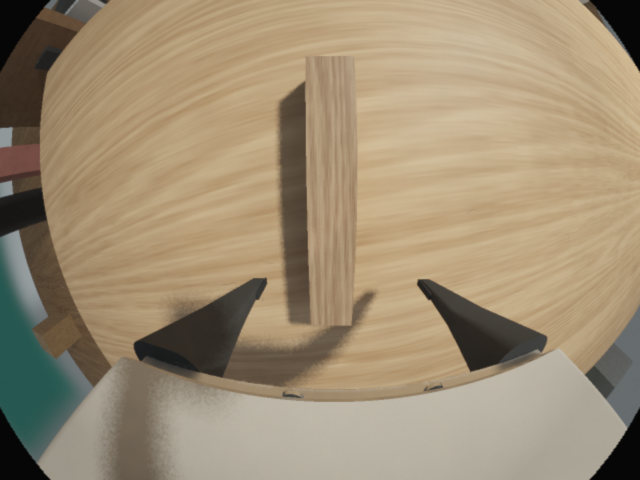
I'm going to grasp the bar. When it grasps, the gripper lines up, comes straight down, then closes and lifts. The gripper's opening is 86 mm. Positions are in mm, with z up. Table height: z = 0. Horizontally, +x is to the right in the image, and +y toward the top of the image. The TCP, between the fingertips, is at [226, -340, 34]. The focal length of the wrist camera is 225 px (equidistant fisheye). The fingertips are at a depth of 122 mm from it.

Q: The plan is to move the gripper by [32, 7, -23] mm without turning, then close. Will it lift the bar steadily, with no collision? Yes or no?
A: No

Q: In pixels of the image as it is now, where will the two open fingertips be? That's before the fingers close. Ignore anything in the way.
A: [324, 255] and [447, 255]

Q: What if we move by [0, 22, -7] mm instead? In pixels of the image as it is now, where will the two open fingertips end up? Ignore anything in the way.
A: [267, 240] and [418, 242]
